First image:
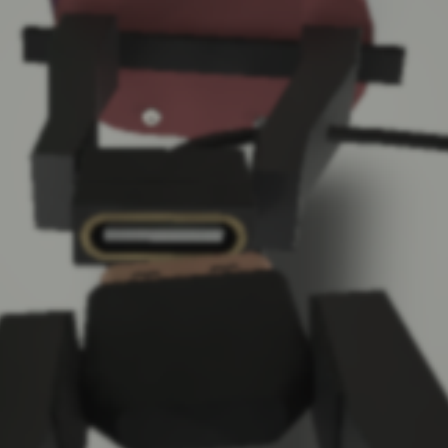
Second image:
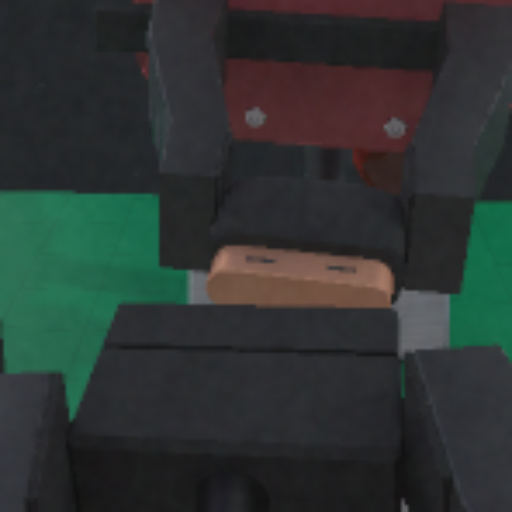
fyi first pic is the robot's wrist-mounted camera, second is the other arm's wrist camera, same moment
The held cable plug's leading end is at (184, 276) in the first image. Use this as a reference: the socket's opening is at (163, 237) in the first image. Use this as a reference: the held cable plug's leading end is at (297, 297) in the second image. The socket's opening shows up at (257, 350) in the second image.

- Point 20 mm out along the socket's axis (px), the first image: (163, 307)
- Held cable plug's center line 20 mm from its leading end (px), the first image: (194, 361)
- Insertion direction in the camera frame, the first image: [0.00, -0.43, 0.90]
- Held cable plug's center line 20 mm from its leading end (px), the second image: (310, 231)
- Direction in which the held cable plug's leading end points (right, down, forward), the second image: [-0.18, 0.39, -0.90]
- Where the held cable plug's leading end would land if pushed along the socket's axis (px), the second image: (285, 392)
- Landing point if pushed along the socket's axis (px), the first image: (182, 208)
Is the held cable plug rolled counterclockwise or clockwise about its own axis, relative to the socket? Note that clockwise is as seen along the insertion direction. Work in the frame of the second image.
Counterclockwise
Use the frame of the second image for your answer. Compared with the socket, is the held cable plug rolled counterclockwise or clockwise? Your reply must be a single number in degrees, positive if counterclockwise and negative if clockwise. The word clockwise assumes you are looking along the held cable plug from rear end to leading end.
5
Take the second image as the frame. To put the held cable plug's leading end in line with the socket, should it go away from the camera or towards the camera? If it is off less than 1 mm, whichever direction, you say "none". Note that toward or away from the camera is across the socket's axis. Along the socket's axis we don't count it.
Towards
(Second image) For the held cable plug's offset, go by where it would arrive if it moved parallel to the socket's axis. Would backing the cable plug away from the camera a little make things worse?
Yes
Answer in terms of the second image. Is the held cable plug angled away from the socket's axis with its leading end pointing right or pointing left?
Left
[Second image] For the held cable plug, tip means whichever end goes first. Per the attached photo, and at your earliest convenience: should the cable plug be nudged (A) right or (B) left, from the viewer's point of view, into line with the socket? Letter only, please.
B
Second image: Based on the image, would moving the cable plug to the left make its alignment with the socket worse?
No
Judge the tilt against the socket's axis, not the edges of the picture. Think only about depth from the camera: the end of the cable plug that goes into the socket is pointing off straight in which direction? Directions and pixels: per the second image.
Toward the camera
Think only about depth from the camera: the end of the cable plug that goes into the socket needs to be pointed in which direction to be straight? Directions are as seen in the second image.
Away from the camera
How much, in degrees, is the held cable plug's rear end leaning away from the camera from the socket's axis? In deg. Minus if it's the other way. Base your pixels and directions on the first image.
-3
